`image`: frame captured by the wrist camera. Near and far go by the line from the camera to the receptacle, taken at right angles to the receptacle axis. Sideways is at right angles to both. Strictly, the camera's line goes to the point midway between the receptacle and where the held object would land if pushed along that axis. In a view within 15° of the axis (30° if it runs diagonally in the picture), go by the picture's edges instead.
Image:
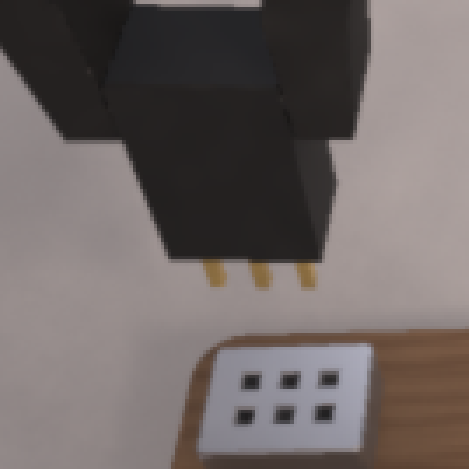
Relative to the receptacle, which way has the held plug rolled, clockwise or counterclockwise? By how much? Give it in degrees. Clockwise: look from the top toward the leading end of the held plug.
2° clockwise

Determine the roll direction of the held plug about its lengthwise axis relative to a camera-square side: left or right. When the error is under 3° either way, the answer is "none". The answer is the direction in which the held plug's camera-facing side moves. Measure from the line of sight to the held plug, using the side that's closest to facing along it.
Left

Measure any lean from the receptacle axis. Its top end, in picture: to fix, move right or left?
left

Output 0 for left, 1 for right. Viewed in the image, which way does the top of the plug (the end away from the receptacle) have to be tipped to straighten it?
0
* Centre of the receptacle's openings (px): [287, 396]
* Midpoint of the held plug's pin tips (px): [268, 264]
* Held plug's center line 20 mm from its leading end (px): [234, 149]

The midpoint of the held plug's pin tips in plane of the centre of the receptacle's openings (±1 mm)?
No
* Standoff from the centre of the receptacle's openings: 27.5 mm
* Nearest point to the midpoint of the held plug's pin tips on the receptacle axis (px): [237, 271]
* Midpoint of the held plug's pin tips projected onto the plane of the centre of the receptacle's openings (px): [314, 389]
